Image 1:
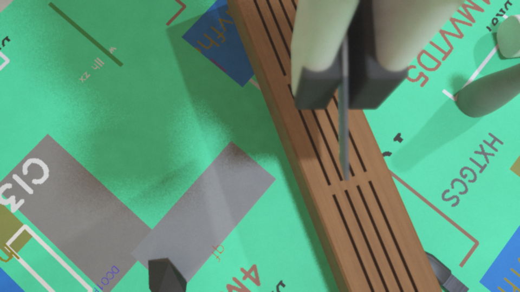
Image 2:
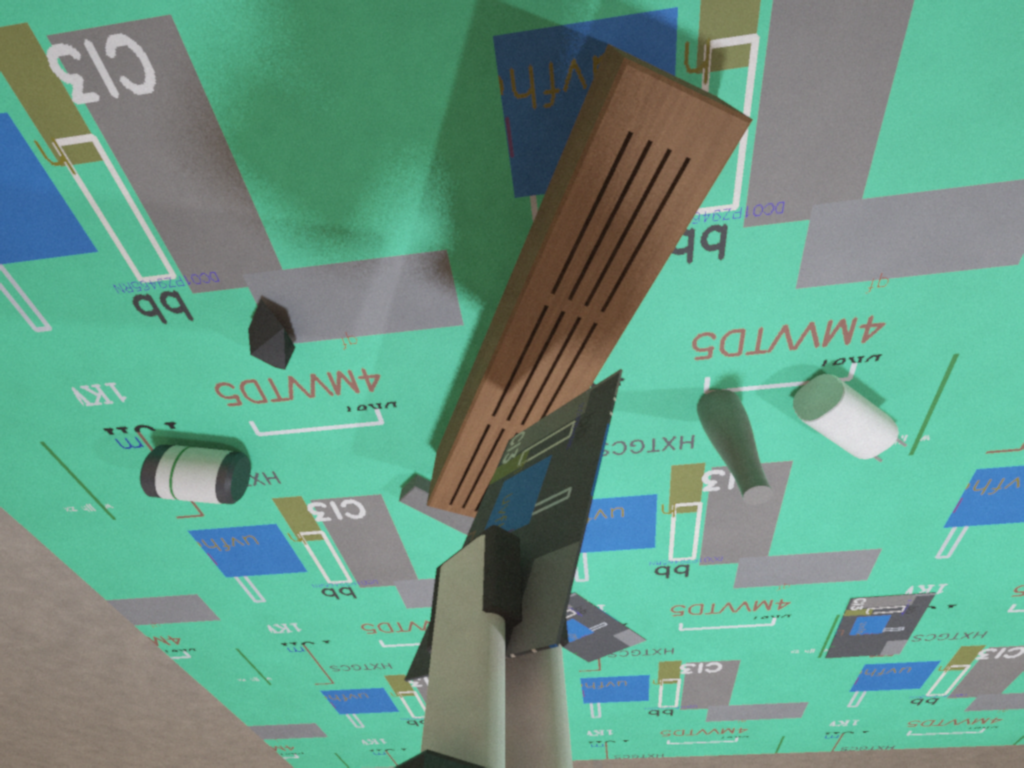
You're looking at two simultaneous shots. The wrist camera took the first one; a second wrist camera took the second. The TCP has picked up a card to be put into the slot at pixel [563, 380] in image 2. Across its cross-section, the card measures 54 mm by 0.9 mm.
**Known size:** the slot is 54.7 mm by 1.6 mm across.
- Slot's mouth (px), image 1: (343, 120)
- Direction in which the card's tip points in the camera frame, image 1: [0.19, -0.02, 0.98]
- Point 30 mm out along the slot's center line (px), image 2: (568, 434)
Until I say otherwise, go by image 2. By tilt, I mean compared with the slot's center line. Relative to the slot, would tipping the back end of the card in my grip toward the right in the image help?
Yes
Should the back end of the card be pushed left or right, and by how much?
Right, 16°
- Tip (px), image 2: (560, 407)
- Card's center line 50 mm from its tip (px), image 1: (341, 77)
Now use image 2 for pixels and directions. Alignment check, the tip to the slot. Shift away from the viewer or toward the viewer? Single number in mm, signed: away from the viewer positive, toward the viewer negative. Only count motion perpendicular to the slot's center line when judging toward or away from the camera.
8.3
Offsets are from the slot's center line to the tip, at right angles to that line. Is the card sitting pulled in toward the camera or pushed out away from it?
Pulled in toward the camera, 8.3 mm.
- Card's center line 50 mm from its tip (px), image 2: (517, 529)
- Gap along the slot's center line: 25.8 mm
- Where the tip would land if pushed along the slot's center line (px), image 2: (556, 362)
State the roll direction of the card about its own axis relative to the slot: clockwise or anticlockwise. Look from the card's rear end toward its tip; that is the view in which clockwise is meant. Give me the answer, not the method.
Clockwise
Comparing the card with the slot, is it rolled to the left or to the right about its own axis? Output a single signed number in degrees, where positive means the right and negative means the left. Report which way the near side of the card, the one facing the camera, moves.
20
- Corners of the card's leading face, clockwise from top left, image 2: (511, 437), (617, 370), (619, 372), (513, 439)
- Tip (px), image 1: (338, 96)
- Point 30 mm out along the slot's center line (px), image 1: (359, 102)
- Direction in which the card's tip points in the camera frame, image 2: [0.28, -0.60, 0.75]
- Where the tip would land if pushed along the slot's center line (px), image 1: (328, 112)
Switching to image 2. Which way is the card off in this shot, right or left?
It's off to the left.
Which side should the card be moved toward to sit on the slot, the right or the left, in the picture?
right
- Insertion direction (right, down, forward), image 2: [0.01, -0.61, 0.79]
